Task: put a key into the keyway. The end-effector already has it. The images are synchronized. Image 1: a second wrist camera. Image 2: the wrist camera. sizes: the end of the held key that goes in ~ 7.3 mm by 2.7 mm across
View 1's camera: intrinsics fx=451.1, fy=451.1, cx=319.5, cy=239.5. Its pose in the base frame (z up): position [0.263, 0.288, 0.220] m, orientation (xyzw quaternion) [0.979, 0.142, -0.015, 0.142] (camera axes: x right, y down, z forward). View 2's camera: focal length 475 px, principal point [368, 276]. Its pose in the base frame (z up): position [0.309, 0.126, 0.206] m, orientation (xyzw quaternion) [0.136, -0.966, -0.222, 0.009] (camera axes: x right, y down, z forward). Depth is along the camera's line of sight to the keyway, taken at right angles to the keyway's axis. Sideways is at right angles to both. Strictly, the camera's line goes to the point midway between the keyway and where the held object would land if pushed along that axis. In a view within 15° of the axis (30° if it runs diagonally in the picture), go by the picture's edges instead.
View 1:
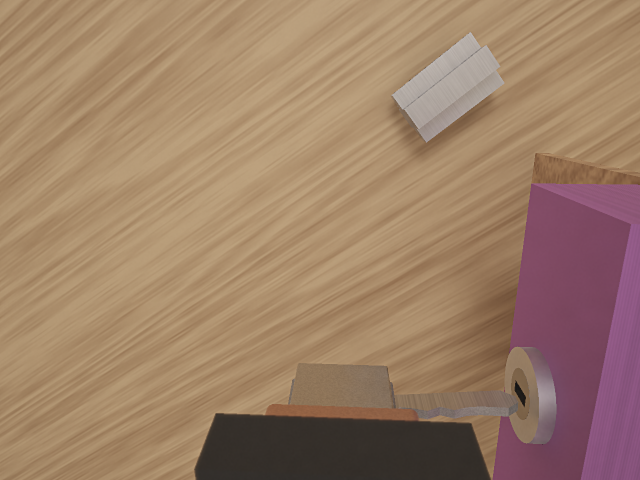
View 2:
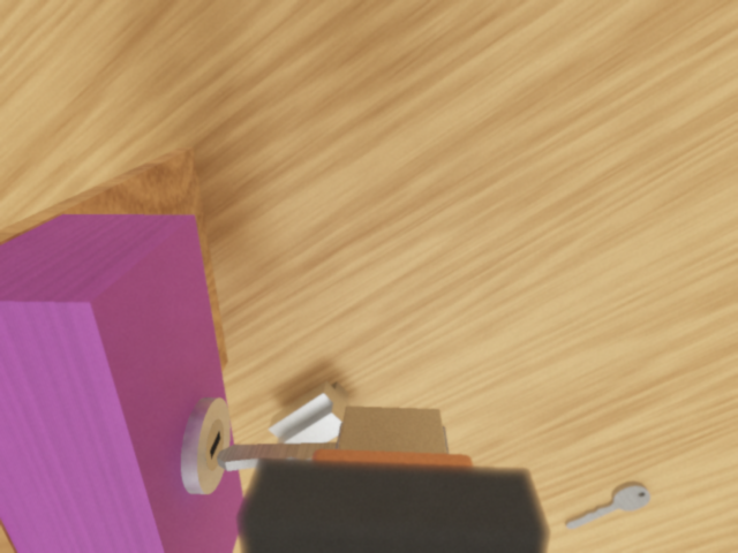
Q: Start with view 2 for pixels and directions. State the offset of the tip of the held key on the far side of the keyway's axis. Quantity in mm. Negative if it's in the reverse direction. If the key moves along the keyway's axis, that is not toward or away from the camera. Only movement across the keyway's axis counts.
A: -3
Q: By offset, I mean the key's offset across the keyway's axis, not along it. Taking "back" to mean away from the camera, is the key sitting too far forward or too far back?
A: too far forward
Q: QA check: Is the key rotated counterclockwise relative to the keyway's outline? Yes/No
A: No
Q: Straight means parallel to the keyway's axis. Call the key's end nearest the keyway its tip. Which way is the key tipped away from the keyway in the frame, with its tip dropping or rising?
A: dropping
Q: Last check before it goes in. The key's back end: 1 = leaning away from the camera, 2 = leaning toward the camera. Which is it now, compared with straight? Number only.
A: 2
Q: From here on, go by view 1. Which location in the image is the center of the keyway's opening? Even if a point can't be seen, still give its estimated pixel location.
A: [520, 393]
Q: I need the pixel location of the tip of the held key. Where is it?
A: [516, 403]
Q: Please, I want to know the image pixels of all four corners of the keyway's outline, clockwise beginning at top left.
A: [515, 379], [526, 397], [524, 407], [514, 390]
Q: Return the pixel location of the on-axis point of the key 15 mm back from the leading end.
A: [457, 405]
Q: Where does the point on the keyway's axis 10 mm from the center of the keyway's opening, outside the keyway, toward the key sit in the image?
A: [482, 391]
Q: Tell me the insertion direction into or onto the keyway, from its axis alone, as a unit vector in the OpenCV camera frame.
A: [1.00, 0.02, -0.07]
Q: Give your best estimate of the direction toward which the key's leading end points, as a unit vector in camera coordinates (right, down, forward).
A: [0.99, -0.07, -0.07]
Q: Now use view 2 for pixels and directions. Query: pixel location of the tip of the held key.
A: [219, 458]
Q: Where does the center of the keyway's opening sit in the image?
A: [215, 444]
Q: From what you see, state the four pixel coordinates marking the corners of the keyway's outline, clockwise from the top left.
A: [219, 429], [220, 438], [211, 460], [209, 451]
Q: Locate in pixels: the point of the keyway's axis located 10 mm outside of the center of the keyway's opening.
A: [251, 445]
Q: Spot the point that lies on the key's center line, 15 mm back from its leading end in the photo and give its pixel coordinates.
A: [275, 457]
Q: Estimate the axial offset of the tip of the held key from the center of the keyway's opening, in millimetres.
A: 3
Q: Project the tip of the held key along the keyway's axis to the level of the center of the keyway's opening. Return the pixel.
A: [209, 458]
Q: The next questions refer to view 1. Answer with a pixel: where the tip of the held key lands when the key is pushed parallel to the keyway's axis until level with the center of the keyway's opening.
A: [526, 404]
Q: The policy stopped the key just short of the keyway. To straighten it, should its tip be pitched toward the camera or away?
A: Its tip should be pitched away from the camera.
